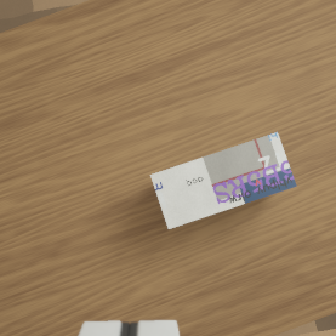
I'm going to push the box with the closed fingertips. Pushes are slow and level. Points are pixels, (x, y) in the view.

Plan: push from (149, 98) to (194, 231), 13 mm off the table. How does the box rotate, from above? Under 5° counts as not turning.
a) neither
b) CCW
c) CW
b
